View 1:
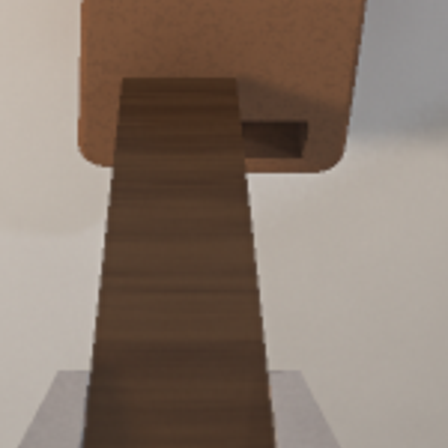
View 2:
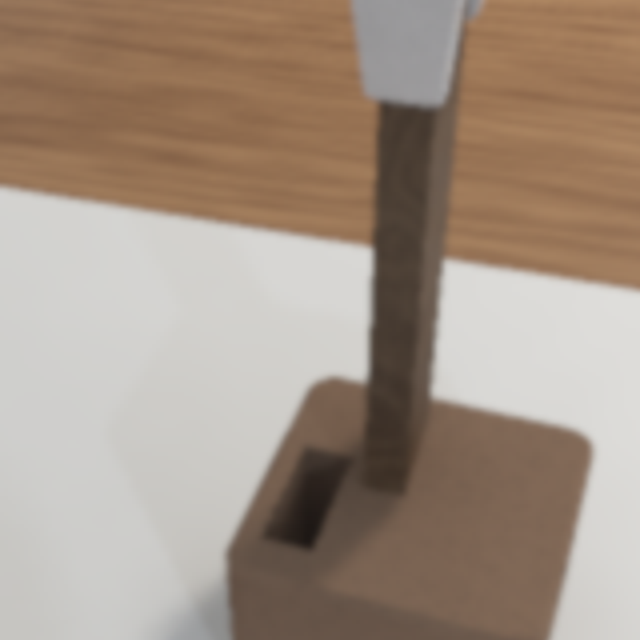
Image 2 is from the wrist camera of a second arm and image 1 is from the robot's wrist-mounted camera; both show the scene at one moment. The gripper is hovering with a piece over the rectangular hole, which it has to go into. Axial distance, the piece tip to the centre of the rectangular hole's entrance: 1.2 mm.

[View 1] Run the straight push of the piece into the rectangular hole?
Not yet. Roll the piece 3 deg clockwise, as seen from its back end. Move the piece 14.3 mm right and 15.8 mm to the far side. Then slide it straight in.
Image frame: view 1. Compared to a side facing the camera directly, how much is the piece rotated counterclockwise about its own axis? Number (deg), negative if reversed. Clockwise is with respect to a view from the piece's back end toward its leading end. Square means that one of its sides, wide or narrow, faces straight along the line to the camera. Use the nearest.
0
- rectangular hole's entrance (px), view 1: (247, 140)
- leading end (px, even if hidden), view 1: (179, 91)
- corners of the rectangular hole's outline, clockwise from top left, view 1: (189, 120), (308, 122), (303, 158), (186, 157)
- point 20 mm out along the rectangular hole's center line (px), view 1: (253, 192)
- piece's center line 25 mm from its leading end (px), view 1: (179, 156)
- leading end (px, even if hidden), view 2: (396, 453)
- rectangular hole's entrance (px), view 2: (307, 495)
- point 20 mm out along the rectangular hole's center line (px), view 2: (307, 424)
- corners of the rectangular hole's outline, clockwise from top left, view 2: (303, 446), (352, 457), (311, 549), (259, 536)
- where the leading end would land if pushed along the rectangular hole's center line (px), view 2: (396, 457)
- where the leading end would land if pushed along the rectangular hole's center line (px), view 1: (179, 88)
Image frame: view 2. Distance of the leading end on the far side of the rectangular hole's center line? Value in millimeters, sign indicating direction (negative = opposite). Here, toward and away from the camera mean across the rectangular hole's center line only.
11.6
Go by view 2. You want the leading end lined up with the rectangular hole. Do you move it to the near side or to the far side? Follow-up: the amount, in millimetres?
11.6 mm to the near side
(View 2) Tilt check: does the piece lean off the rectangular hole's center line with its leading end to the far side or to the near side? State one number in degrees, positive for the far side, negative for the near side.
0
